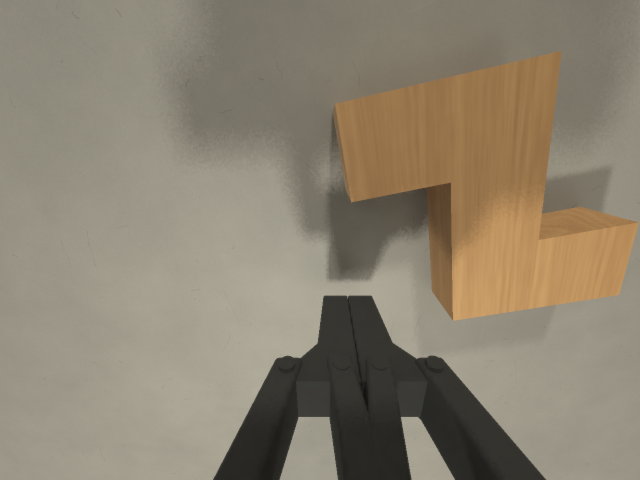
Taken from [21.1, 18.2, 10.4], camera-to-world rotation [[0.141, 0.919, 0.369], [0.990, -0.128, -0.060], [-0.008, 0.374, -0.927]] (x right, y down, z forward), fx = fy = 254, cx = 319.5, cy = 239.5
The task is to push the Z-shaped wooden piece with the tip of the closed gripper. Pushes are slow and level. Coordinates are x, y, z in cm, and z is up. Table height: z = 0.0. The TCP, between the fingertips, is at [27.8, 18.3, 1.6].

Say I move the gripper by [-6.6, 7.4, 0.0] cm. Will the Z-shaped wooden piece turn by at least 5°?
Yes.

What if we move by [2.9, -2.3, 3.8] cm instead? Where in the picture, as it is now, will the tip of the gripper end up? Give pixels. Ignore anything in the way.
[298, 462]

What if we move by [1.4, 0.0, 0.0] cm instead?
[350, 335]
